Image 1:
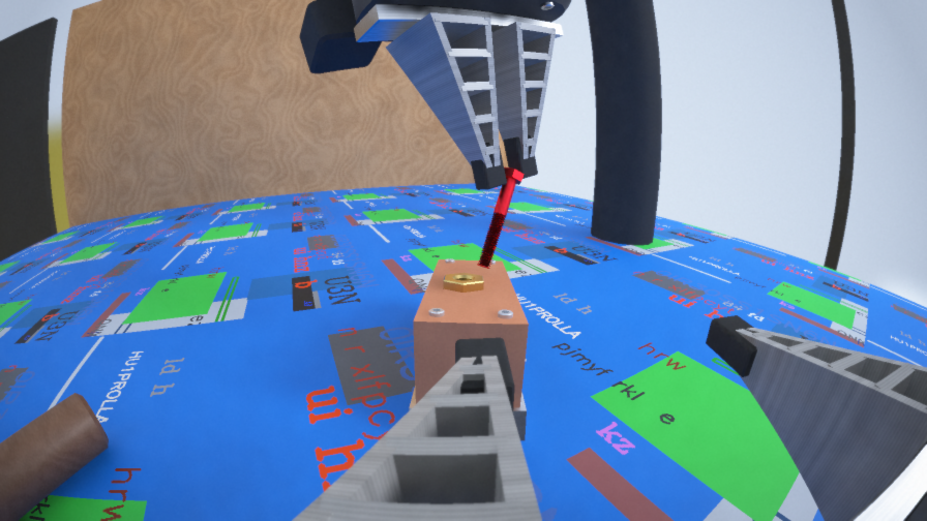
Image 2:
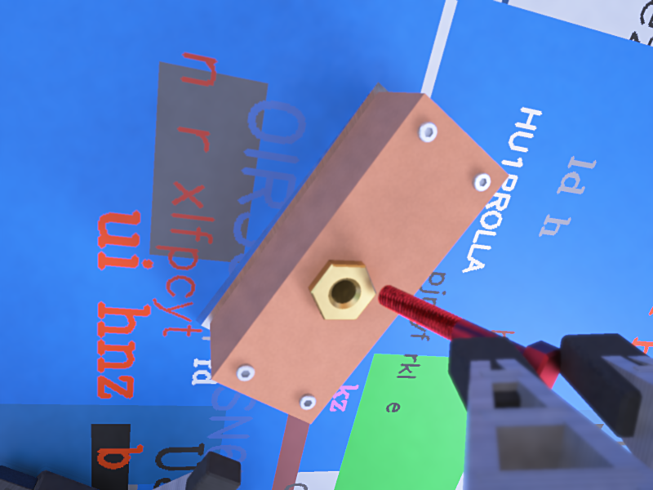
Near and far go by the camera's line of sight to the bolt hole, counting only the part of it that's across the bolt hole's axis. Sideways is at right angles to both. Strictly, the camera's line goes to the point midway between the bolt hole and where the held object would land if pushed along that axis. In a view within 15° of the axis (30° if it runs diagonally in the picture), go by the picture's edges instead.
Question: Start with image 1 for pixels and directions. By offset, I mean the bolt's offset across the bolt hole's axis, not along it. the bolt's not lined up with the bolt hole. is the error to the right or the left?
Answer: to the right

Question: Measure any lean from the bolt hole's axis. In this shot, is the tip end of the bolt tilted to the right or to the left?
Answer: It's tilted to the left.

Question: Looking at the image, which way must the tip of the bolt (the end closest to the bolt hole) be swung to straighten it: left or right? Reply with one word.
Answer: right

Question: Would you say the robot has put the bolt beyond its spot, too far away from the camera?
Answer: Yes

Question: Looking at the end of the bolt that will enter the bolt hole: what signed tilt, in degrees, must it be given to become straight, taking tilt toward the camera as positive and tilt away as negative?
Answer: -15.3°

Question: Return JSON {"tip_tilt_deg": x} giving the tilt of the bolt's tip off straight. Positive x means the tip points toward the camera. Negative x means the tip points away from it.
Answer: {"tip_tilt_deg": 15.3}
